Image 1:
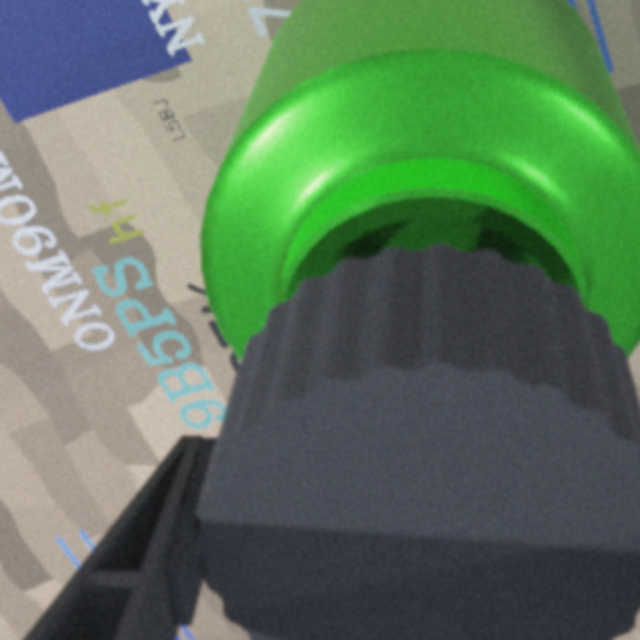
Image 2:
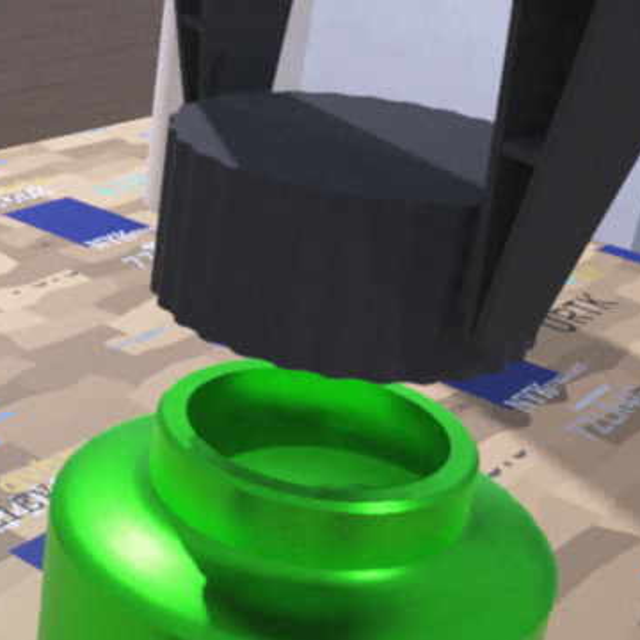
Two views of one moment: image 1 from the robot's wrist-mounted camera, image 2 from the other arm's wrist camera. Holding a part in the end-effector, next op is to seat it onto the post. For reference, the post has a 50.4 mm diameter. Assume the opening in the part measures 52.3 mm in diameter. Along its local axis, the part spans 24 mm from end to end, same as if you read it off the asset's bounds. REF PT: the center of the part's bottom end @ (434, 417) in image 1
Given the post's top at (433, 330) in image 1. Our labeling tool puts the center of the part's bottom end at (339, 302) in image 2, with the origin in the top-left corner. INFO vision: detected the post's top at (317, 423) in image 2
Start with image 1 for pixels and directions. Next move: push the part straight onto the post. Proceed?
Yes. It's lined up and straight, so guide it straight on.
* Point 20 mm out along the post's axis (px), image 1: (432, 414)
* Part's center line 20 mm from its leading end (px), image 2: (363, 171)
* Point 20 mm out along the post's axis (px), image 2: (339, 304)
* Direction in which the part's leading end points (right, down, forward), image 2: [-0.08, 0.89, 0.46]
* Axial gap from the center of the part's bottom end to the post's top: 2.05 cm
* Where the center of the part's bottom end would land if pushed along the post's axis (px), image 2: (317, 424)
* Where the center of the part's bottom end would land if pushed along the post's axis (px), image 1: (434, 331)
